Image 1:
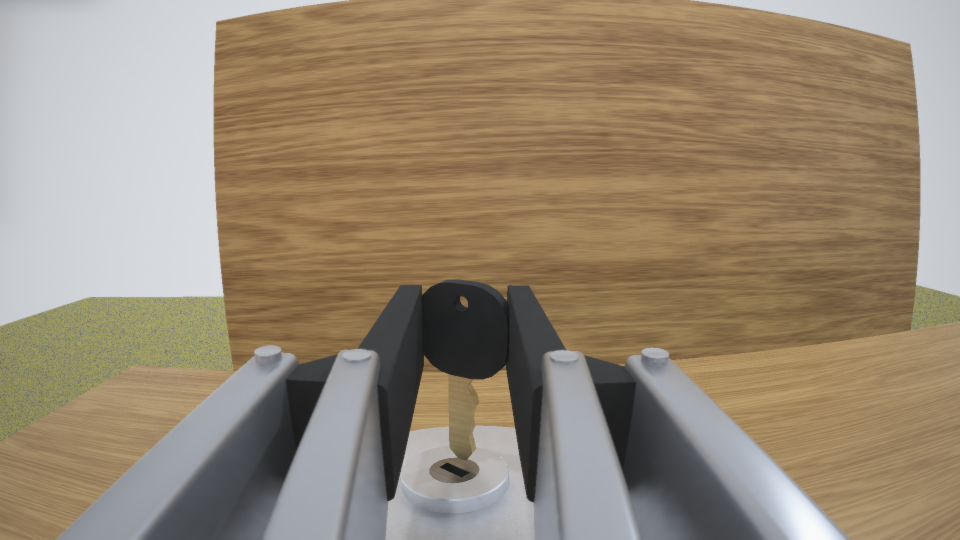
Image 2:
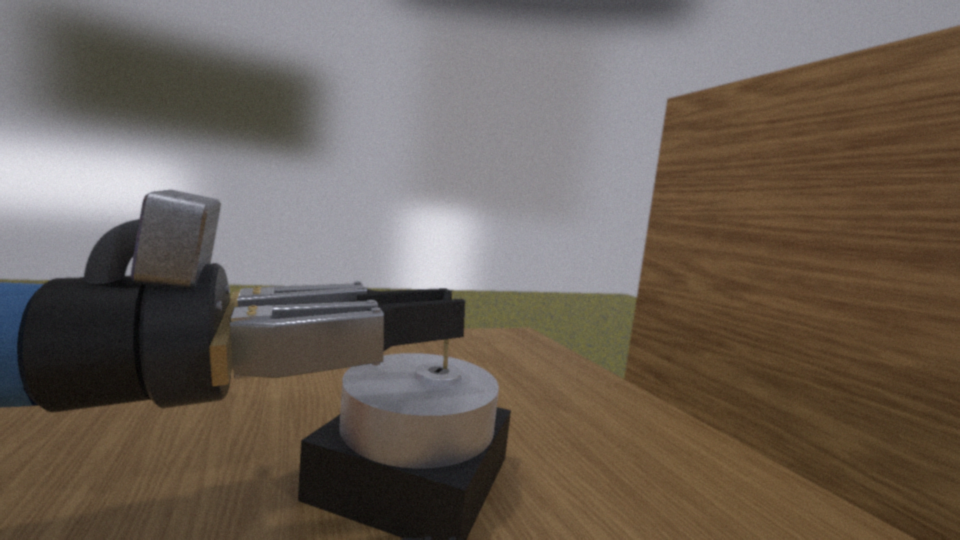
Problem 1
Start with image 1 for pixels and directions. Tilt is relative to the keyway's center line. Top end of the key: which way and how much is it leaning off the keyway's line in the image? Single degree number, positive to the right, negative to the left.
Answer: 2°
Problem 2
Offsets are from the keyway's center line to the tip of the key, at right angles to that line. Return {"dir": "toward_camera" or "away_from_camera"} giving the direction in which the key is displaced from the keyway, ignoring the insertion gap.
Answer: {"dir": "away_from_camera"}
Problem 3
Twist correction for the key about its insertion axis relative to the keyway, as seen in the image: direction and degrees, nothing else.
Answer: clockwise 17°
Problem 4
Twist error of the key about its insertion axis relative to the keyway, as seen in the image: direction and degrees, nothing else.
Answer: counterclockwise 17°
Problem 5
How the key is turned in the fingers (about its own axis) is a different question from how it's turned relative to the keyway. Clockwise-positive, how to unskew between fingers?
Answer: -25°
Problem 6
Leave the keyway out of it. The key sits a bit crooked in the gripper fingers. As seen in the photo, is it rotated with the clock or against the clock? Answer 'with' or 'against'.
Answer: with
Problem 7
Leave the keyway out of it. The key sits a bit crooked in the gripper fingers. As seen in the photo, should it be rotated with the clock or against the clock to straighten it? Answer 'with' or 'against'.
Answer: against
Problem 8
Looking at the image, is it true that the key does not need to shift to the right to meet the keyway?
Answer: Yes
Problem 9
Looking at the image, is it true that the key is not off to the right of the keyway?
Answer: No
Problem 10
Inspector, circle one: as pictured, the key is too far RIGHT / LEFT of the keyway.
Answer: Right
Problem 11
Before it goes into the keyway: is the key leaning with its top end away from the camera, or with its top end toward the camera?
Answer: toward
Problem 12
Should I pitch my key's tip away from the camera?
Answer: No.
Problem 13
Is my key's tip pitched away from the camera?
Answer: Yes.
